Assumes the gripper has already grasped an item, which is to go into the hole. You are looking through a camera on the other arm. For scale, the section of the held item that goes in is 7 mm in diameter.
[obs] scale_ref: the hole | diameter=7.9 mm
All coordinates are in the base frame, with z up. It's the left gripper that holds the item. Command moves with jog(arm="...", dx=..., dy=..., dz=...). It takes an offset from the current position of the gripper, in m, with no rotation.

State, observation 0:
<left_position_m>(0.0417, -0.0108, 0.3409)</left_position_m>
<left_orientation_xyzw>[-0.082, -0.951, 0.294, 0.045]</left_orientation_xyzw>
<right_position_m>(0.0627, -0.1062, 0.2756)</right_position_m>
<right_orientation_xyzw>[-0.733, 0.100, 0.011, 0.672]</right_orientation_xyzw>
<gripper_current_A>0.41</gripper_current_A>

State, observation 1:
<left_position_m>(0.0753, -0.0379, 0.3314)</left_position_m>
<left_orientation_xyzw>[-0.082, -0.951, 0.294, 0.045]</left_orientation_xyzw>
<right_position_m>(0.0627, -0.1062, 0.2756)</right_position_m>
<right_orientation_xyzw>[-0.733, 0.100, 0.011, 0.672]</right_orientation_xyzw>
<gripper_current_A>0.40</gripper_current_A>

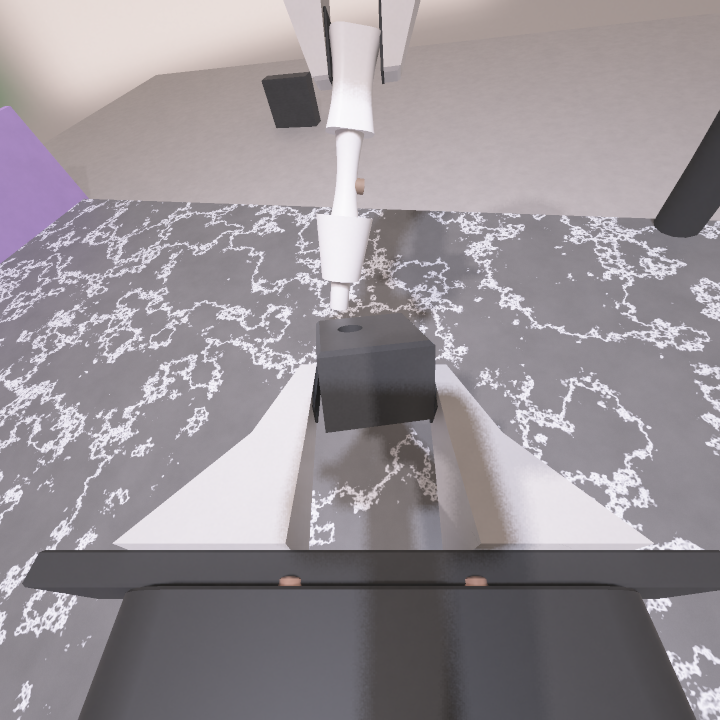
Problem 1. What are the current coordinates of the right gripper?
(0.0627, -0.1062, 0.2756)

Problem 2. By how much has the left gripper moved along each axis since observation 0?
(0.0336, -0.0271, -0.0095)
